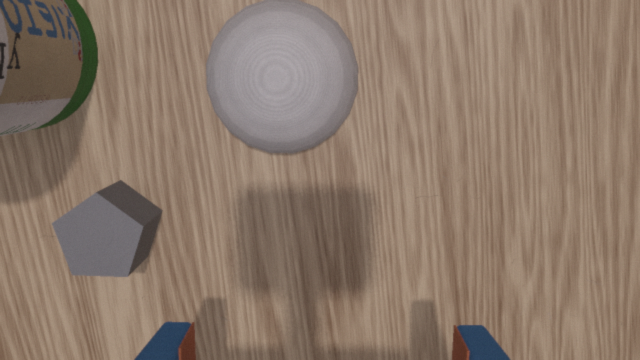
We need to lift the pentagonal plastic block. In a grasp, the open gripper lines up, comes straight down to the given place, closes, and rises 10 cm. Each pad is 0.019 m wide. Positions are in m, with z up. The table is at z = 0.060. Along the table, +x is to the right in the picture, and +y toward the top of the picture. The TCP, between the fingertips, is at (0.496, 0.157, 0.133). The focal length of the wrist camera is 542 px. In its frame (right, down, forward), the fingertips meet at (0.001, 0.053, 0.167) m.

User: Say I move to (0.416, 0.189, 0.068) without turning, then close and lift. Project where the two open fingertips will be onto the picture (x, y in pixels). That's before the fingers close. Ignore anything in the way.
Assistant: (37, 200) and (226, 201)

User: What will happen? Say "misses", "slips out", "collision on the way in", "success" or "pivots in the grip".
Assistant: success

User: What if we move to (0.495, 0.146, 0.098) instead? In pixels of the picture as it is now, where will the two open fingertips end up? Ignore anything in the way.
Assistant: (215, 331) and (426, 333)

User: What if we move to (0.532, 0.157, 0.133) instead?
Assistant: (312, 350) and (569, 353)

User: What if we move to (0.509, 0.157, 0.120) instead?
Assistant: (241, 331) and (480, 334)

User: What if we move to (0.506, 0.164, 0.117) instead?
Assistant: (234, 305) and (470, 308)
